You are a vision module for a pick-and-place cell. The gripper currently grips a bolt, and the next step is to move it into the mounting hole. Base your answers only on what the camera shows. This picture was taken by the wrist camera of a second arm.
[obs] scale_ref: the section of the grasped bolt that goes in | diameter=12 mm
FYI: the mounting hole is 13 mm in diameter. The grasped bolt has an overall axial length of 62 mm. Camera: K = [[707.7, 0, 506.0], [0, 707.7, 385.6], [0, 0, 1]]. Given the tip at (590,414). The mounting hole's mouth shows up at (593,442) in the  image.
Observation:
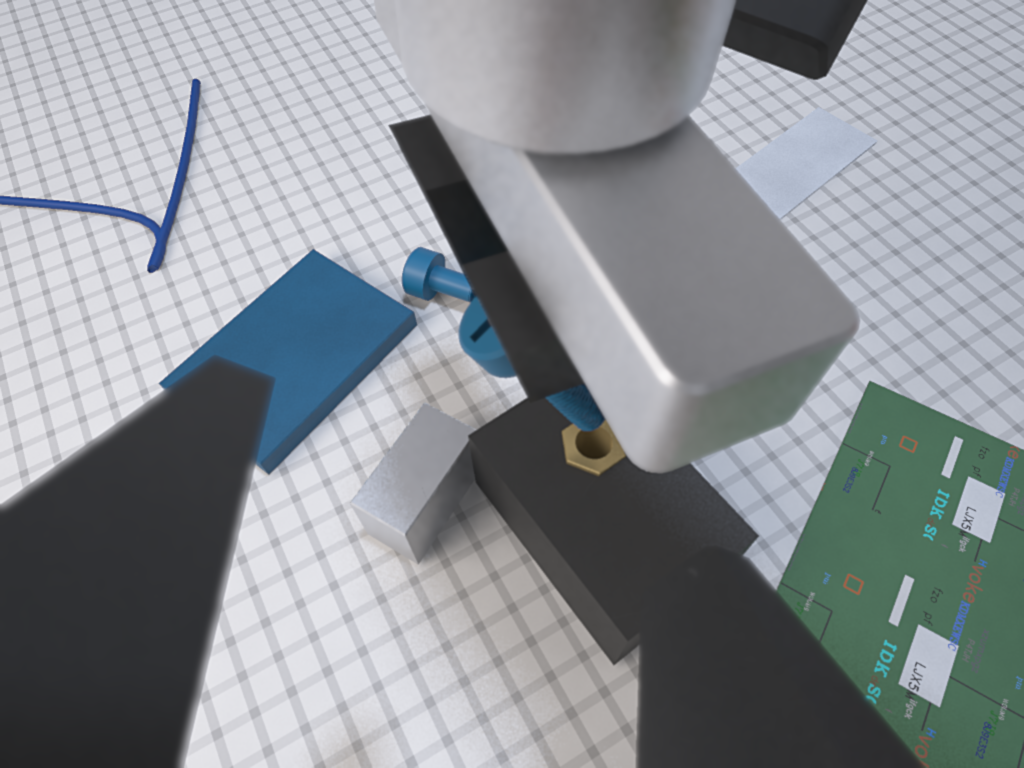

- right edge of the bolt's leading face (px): (607,414)
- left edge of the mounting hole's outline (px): (575,439)
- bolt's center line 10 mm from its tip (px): (577,402)
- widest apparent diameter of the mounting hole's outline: 38 px
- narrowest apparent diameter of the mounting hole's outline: 33 px
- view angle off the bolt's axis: 34°
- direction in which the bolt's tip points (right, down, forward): [0.49, 0.43, 0.76]
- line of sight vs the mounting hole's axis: 27°
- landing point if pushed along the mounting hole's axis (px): (586,443)
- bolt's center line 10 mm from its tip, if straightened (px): (593,399)

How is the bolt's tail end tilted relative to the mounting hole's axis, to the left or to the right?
left

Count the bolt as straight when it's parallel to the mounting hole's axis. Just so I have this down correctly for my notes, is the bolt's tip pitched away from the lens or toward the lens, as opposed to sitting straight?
Away
